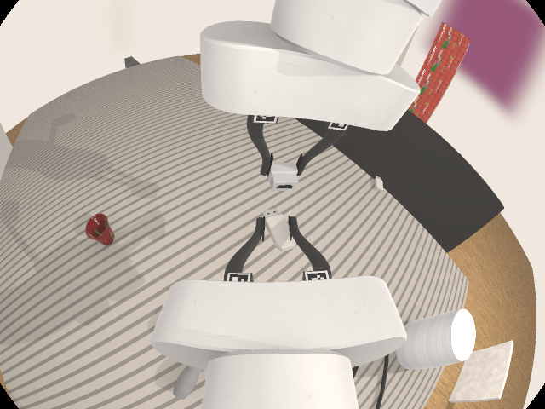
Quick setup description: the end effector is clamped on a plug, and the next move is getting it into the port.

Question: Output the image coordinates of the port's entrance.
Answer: (284, 186)
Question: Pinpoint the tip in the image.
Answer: (269, 210)
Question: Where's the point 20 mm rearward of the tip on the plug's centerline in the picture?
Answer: (278, 227)
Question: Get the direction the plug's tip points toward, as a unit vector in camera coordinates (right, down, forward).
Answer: [-0.40, -0.75, 0.52]
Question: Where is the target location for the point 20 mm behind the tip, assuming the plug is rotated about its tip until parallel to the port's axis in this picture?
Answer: (272, 230)
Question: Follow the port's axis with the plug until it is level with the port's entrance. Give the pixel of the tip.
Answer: (267, 199)
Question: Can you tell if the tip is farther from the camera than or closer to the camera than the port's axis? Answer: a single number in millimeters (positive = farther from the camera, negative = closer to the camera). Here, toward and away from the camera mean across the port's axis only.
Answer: 15.8
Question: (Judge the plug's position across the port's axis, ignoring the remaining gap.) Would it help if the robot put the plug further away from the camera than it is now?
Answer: No
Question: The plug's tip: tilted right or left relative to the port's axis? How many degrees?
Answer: 16 degrees left
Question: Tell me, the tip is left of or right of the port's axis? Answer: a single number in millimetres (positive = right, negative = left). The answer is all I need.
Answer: -18.1
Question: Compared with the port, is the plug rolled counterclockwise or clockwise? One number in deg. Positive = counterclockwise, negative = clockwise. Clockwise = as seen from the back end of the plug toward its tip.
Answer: -1
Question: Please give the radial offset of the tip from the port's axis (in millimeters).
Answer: 24.0
